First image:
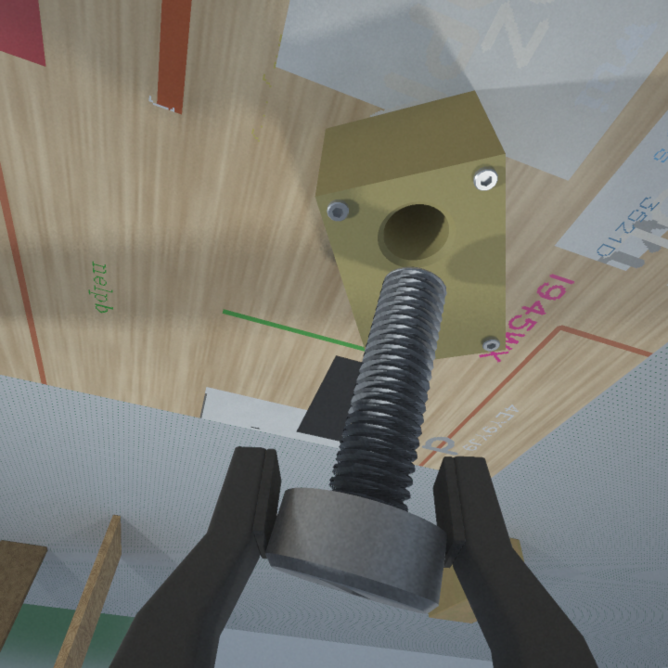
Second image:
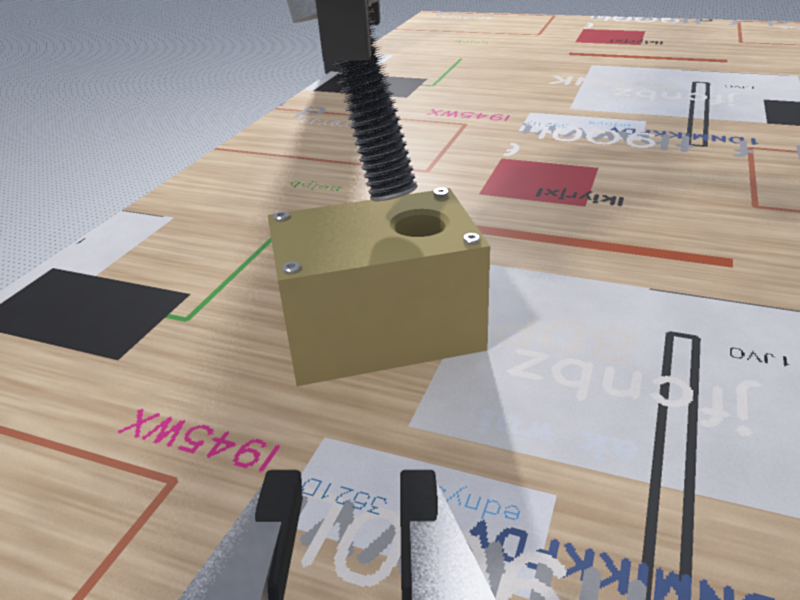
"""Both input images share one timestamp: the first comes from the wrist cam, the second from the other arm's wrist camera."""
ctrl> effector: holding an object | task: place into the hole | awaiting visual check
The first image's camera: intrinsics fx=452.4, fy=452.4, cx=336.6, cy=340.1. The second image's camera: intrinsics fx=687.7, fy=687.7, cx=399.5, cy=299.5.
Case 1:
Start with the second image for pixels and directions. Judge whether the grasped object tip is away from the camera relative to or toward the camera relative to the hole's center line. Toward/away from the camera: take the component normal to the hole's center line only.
Away
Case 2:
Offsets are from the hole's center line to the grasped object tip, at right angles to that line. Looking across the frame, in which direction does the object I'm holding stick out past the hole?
To the left.
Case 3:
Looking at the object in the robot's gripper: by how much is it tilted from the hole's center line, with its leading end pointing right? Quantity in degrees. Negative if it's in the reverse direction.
+12
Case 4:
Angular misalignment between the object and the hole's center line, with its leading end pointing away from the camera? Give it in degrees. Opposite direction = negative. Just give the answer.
-13
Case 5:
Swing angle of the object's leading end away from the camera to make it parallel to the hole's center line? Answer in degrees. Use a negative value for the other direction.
+13
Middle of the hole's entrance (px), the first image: [416, 236]
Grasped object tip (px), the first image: [414, 287]
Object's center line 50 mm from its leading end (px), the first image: [380, 440]
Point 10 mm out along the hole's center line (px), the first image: [419, 256]
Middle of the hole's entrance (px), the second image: [419, 222]
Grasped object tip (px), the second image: [394, 193]
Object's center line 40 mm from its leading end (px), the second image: [366, 89]
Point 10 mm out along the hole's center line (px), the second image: [418, 199]
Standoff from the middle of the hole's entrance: 13 mm
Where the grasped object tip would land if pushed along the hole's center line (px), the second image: [396, 222]
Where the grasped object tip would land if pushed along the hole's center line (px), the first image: [411, 261]
